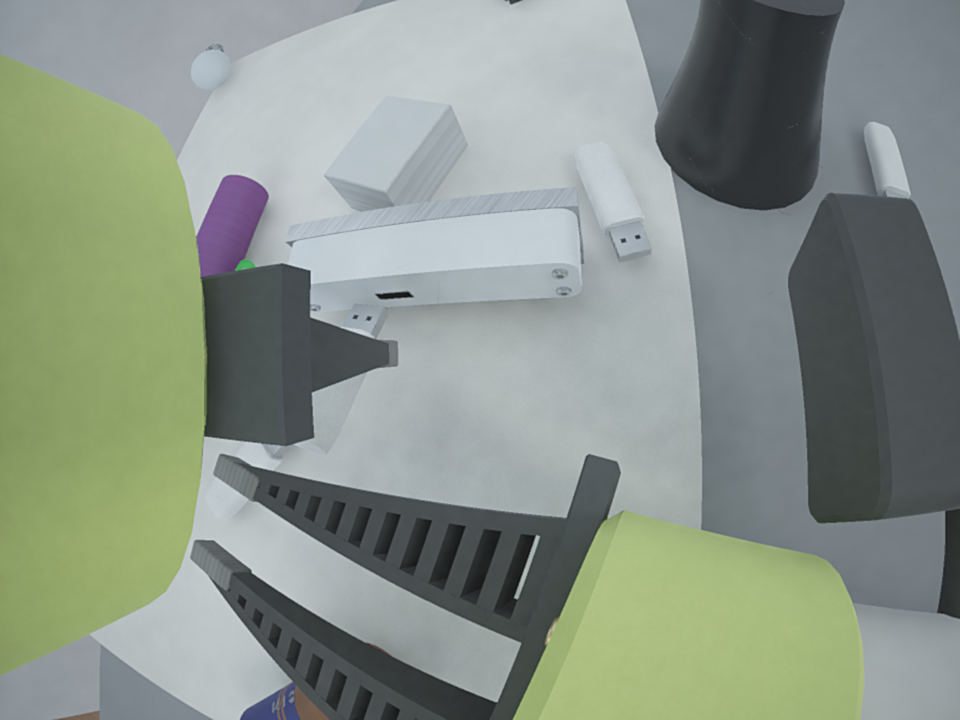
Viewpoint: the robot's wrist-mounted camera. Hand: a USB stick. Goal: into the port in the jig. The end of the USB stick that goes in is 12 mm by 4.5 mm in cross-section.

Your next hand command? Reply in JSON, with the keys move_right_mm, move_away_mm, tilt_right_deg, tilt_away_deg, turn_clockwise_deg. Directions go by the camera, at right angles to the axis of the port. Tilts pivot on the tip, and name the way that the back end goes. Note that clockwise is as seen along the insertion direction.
{"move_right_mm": 6.9, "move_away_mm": -4.3, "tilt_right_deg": 16, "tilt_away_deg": 11, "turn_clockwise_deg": -1}
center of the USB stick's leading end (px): (371, 308)
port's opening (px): (394, 295)
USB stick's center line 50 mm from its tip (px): (306, 442)
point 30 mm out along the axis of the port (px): (383, 383)
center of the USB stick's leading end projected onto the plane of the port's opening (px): (373, 297)
